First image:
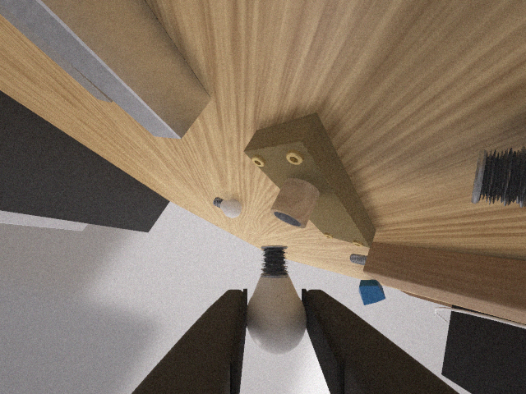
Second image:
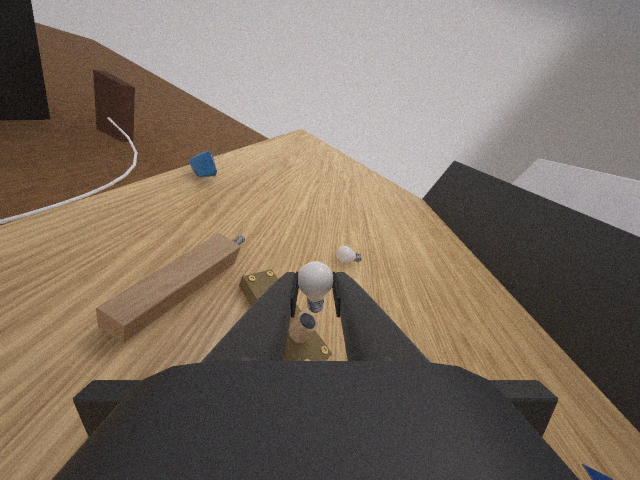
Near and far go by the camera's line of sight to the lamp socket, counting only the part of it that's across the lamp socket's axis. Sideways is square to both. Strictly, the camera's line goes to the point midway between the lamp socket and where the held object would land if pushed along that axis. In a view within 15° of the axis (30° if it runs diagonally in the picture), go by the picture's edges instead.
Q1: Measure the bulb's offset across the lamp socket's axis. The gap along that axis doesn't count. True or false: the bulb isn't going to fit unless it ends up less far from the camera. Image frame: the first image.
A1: True

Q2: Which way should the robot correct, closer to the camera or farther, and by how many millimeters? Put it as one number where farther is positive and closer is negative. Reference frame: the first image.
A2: -4 mm

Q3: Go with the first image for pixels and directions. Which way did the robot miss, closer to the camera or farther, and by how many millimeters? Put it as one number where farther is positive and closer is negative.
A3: +4 mm

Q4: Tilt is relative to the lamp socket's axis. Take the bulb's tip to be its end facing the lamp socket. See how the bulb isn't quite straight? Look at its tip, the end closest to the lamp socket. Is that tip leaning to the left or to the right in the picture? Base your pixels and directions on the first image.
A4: Left

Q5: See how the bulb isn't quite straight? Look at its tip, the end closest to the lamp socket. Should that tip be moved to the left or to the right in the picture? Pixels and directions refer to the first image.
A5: Right

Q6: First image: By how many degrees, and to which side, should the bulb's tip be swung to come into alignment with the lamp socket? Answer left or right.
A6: 27 degrees, right
